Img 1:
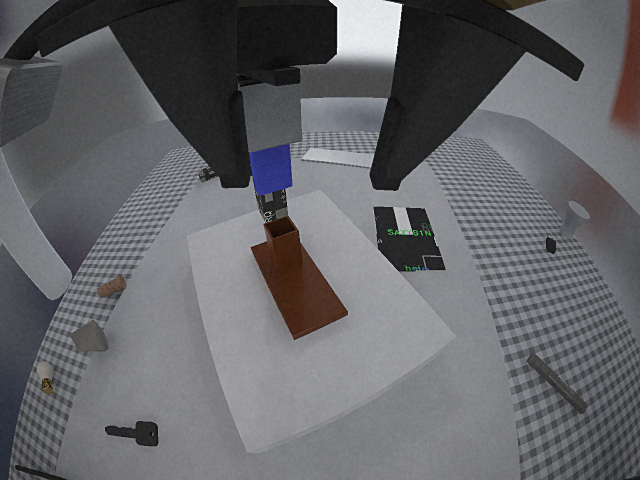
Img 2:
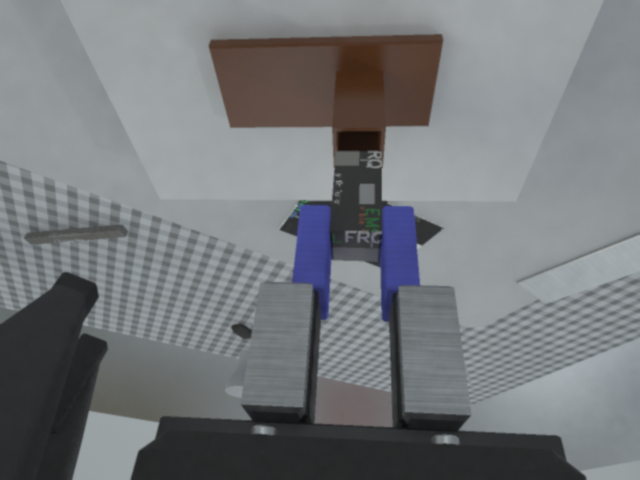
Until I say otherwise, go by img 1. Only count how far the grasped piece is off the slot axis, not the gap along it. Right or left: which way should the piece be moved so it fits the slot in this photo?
right
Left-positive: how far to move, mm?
-3.1 mm
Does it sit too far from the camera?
No.
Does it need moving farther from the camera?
Yes.
